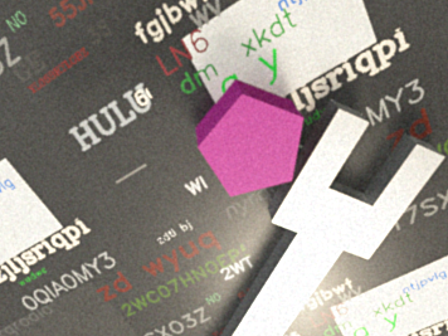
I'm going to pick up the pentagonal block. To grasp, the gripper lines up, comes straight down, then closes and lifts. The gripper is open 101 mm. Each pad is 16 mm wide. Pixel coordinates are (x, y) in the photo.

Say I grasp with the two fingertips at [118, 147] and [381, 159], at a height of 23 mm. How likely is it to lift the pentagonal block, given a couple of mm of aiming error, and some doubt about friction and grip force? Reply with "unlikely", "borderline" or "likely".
borderline
